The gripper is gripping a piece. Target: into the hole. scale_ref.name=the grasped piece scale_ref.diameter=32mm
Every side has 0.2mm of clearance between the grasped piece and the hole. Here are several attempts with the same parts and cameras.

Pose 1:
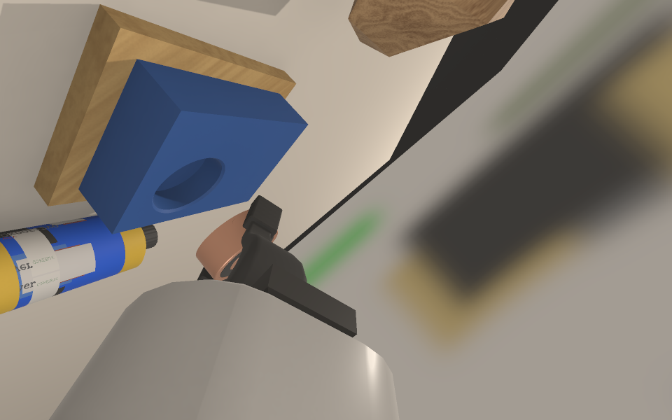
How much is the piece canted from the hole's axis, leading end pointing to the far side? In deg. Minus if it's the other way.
0
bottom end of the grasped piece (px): (230, 233)
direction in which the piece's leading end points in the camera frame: [-0.66, -0.74, 0.15]

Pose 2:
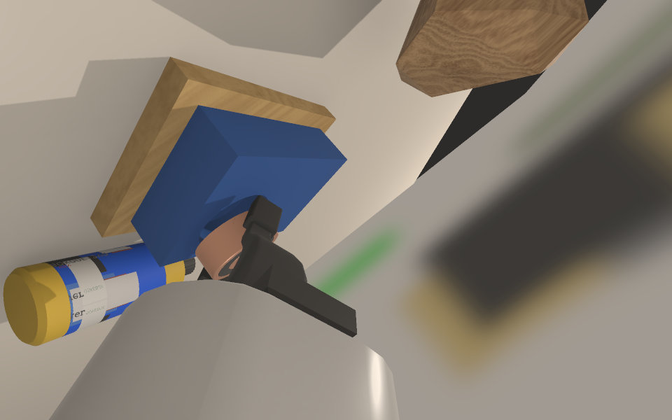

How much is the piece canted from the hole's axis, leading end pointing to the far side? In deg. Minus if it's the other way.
-4
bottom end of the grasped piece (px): (230, 233)
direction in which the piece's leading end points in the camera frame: [-0.62, -0.77, 0.15]

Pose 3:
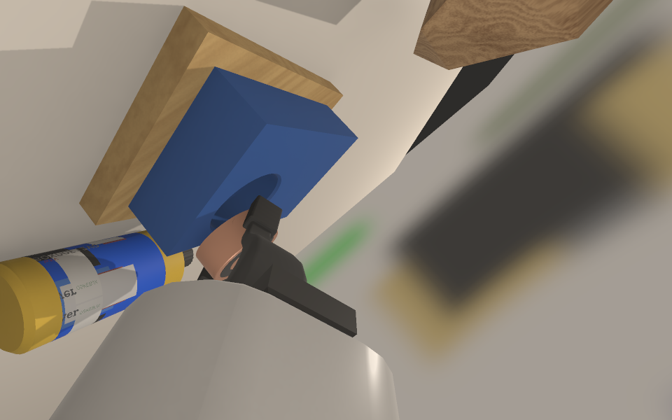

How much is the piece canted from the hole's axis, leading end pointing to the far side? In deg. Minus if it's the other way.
0
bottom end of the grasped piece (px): (230, 233)
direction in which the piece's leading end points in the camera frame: [-0.66, -0.74, 0.15]

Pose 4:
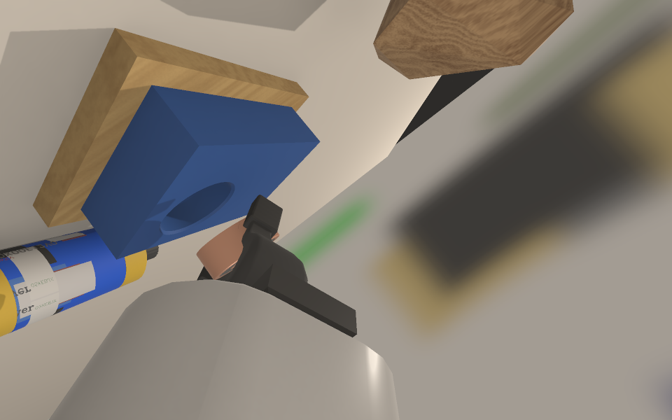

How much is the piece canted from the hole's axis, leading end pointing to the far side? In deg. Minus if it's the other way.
-5
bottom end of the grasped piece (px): (231, 233)
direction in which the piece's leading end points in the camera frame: [-0.58, -0.81, 0.03]

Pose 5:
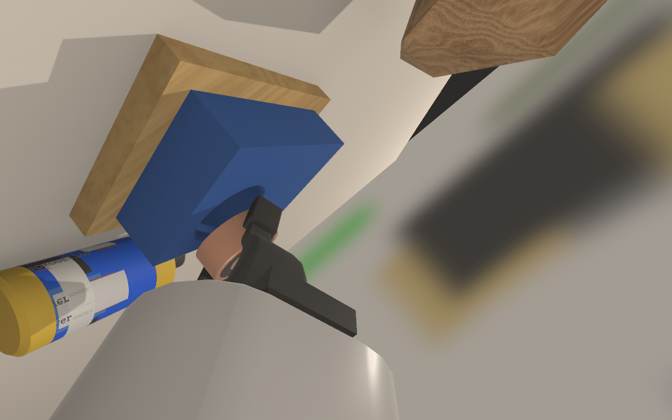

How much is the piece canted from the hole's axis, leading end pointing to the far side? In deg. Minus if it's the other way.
2
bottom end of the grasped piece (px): (230, 233)
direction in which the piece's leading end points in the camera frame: [-0.66, -0.74, 0.15]
